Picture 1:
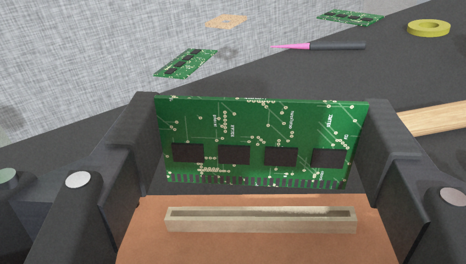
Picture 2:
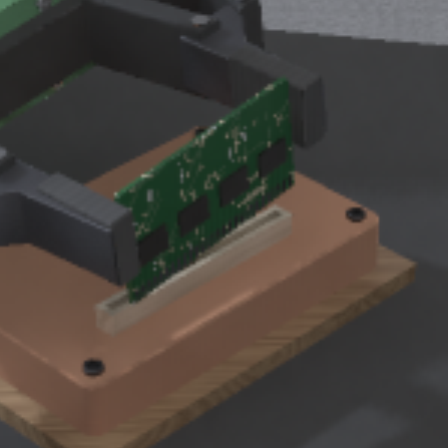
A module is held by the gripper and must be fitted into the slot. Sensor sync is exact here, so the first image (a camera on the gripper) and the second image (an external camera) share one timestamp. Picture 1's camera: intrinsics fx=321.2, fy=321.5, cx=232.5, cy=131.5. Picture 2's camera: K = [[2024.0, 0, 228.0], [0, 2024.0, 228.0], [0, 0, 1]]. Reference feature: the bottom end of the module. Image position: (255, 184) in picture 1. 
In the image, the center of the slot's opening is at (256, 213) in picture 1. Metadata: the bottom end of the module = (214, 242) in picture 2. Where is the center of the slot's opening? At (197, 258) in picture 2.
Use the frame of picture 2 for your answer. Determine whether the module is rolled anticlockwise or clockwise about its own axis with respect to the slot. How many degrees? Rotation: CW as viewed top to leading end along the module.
Anticlockwise, 2°
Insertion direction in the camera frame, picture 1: [0.12, 0.81, 0.57]
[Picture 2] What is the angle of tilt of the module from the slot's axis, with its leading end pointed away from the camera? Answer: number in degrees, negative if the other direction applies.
+5
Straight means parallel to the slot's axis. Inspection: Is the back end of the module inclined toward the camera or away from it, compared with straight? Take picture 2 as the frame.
The back end is inclined 5° toward the camera.
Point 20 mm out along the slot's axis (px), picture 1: (251, 167)
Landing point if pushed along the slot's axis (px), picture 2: (214, 267)
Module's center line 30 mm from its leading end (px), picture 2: (204, 141)
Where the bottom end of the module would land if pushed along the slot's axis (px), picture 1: (256, 200)
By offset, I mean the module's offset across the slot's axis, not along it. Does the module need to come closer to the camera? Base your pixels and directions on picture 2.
No.
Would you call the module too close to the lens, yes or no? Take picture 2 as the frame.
Yes
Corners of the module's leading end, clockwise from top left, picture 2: (131, 301), (288, 184), (293, 186), (136, 304)
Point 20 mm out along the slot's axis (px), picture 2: (197, 189)
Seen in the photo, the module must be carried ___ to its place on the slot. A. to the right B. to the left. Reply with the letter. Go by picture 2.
B
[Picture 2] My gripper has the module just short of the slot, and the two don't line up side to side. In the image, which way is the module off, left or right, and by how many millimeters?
Right, 4 mm
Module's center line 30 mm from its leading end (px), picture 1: (259, 106)
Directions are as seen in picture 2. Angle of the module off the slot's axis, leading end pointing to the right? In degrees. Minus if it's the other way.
+5
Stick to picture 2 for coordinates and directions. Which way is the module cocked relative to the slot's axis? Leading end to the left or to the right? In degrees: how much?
Right, 5°
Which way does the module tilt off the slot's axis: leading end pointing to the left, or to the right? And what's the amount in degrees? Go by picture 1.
Left, 7°
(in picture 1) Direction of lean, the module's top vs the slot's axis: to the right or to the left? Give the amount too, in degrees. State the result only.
Right, 7°
